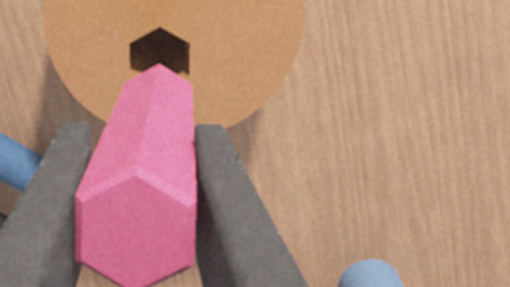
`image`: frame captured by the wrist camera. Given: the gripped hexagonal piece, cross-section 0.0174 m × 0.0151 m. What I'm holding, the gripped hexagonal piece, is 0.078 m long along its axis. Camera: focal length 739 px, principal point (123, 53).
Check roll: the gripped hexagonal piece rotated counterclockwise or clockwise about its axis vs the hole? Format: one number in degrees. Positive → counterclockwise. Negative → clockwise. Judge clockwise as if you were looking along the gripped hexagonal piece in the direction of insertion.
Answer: -1
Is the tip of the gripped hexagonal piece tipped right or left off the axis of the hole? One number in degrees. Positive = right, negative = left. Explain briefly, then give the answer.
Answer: Tip at (158, 101)
50 mm back along its center line: (146, 166)
If it were straight, that would be at (161, 218)
The difference has a component of 13.4 px left
At about 6.13 px/mm, that's 13.4 / 6.13 = 2.2 mm
Its tail end leans asin(2.2 / 50) = 3° that way, so its tip points right
Answer: 3
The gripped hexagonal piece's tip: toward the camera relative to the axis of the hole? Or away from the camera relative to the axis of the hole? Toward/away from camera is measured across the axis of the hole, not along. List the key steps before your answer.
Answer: Tip at (158, 101), hole at (159, 59)
Gap along the axis ≈ 30.2 mm
Pushed straight in, it lands at (157, 57)
Its miss has a component of 2.6 px toward the camera
Scale that way ≈ 3.53 px/mm
Offset = 2.6 / 3.53 = 0.7 mm
Answer: toward
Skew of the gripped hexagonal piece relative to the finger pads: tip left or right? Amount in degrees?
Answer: right, 3°
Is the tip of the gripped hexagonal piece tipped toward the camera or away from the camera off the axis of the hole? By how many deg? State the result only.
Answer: away, 11°
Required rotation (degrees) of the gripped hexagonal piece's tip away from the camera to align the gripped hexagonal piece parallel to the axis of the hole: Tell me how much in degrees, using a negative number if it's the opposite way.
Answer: -11
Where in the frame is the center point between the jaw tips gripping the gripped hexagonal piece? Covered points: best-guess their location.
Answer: (142, 167)
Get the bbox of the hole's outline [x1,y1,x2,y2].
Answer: [129, 28, 190, 90]
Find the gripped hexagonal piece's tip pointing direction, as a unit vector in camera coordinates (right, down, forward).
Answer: [0.08, -0.15, 0.99]
